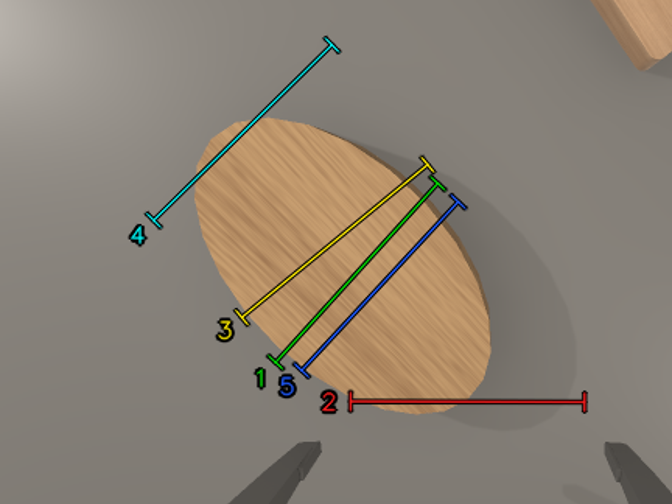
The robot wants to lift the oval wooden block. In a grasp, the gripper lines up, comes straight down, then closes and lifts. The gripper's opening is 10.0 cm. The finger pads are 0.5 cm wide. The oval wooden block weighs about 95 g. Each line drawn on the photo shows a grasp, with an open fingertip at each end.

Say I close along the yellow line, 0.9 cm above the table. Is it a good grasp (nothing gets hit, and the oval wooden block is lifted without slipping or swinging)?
Yes
